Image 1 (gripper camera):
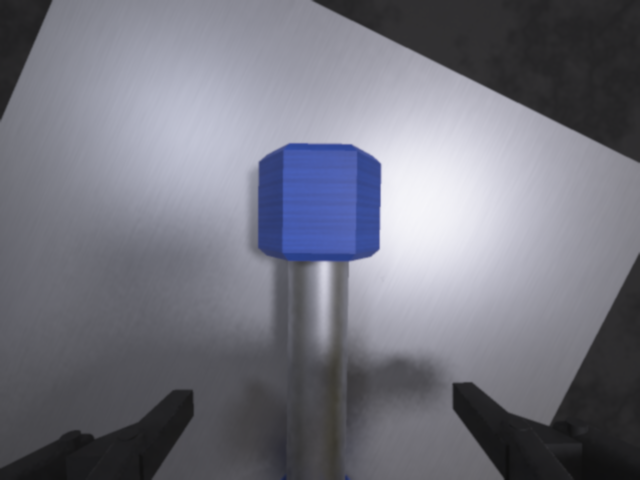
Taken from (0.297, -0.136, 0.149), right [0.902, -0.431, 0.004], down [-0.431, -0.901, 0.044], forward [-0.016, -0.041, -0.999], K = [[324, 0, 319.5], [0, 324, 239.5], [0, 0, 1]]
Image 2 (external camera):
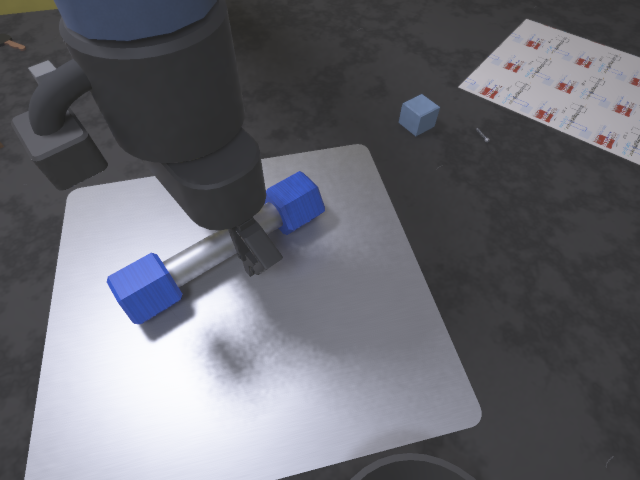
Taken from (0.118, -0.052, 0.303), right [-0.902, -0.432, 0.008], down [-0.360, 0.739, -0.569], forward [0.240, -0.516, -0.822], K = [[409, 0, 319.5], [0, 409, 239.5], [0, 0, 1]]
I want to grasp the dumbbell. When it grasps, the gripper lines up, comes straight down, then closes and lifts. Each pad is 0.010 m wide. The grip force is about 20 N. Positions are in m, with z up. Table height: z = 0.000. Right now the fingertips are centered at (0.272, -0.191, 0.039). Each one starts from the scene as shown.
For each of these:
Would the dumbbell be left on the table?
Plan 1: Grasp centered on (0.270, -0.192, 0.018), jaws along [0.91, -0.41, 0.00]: No
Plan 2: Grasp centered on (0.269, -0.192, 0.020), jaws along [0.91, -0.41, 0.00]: No
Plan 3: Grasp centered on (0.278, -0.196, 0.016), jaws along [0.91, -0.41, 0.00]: No
